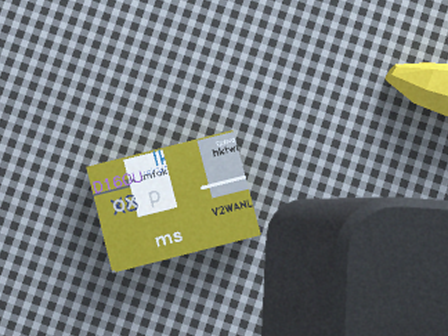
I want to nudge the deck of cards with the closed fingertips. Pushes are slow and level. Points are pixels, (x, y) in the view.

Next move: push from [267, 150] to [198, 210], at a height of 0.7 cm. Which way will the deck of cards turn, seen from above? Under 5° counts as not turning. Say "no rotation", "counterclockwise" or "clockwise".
clockwise
